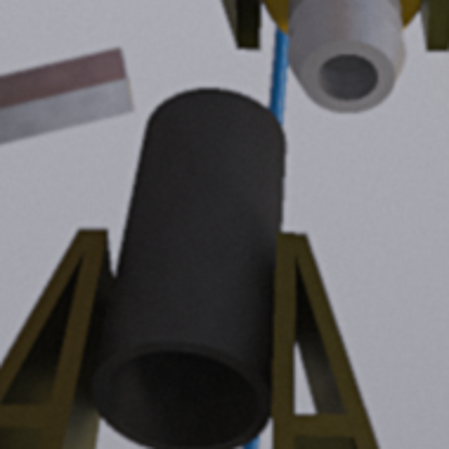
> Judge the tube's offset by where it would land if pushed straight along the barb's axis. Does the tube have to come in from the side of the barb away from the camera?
Yes
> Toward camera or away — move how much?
10.2 mm toward the camera.
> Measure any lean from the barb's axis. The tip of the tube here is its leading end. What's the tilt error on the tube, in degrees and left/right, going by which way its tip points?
1.8° right
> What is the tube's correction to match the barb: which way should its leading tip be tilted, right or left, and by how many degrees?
Left, 1.8 degrees
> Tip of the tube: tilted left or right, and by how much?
Right by 1.8°
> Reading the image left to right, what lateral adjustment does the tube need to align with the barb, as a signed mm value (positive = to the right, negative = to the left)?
+16.1 mm
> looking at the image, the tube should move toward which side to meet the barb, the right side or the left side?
the right side
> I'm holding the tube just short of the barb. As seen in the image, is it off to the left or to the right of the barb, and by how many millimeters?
To the left, 16.1 mm
